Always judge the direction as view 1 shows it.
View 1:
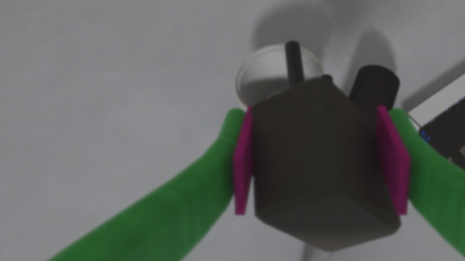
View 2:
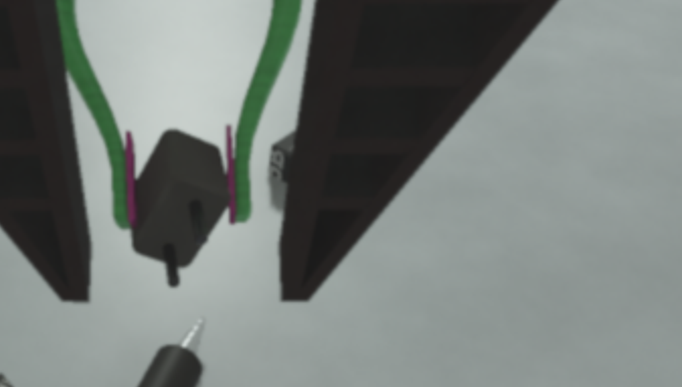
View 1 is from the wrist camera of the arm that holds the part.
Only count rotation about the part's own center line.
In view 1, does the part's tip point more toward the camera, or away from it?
Away

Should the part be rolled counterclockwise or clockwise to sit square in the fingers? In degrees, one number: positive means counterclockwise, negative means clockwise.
-31

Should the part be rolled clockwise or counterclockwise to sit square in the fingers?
Clockwise
